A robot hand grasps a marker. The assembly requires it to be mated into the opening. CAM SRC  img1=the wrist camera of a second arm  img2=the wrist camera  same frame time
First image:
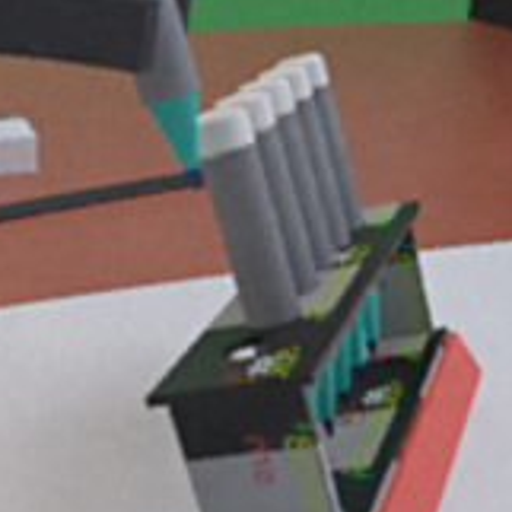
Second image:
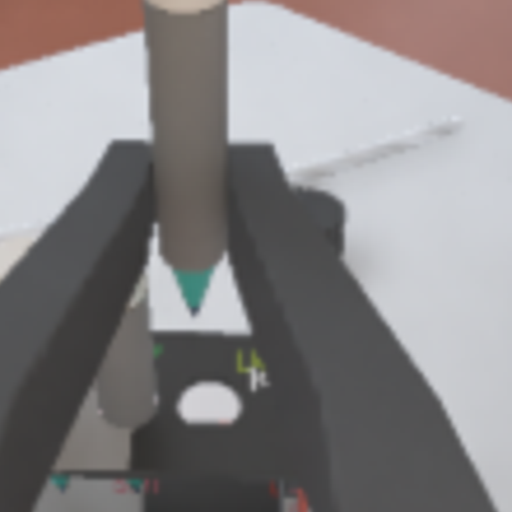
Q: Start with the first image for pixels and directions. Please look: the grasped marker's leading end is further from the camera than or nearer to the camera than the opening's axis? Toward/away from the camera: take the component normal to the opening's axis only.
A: Further
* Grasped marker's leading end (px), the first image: (198, 190)
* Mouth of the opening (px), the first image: (251, 345)
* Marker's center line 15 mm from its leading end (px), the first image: (178, 123)
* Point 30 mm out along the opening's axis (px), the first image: (213, 214)
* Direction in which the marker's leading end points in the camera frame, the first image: [0.27, 0.86, 0.43]
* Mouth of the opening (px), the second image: (209, 402)
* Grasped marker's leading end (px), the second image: (194, 315)
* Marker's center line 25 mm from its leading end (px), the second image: (192, 231)
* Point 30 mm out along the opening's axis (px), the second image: (207, 319)
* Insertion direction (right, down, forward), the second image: [-0.01, 0.72, 0.69]
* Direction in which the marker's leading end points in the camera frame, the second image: [-0.01, 0.72, 0.69]
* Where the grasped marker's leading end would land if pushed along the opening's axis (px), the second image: (197, 413)
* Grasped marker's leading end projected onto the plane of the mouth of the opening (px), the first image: (242, 343)
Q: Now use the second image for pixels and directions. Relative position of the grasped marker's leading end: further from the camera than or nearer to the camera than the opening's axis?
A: Nearer
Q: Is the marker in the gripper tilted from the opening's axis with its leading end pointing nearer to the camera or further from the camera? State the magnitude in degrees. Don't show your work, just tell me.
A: 0°
